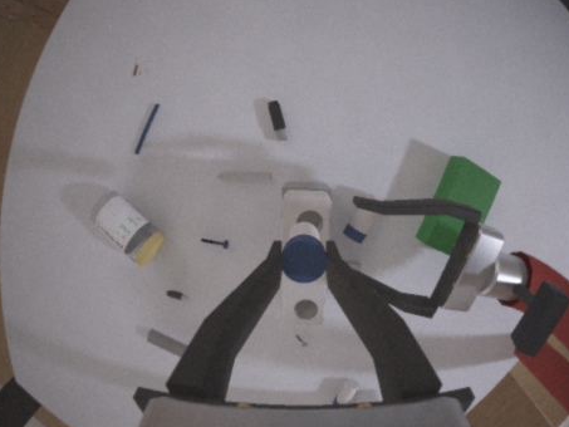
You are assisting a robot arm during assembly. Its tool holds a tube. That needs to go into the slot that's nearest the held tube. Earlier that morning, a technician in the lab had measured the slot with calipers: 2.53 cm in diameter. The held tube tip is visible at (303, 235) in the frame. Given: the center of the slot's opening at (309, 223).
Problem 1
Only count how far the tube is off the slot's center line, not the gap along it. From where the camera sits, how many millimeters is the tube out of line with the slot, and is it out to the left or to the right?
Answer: 5.6 mm, to the left
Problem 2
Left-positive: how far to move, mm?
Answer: -5.6 mm
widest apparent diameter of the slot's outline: 27 px
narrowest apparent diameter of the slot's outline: 26 px
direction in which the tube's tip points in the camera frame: [0.00, -0.28, 0.96]
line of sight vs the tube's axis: 16°
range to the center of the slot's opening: 26.3 cm
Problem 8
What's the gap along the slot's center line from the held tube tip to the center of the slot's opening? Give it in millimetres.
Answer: Unclear from nearly end-on: roughly 9 to 36 mm. A side view would help.
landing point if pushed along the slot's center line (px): (303, 226)
